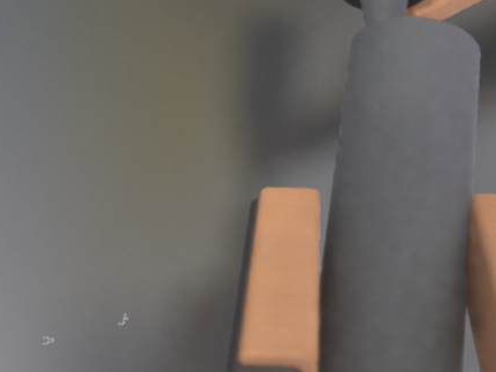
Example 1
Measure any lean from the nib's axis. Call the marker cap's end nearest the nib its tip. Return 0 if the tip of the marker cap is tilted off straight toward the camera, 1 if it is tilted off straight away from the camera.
1
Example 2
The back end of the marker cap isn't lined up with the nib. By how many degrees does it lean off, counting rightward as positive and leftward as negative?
-5.6°
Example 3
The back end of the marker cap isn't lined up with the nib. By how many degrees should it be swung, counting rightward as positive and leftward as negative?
+5.6°
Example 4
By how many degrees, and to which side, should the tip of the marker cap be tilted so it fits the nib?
5.6° to the left
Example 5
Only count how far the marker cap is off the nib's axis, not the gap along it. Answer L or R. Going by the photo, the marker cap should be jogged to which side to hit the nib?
L
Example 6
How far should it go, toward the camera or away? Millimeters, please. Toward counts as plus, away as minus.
-1.3 mm
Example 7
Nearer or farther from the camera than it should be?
nearer
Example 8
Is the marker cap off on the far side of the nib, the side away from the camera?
No
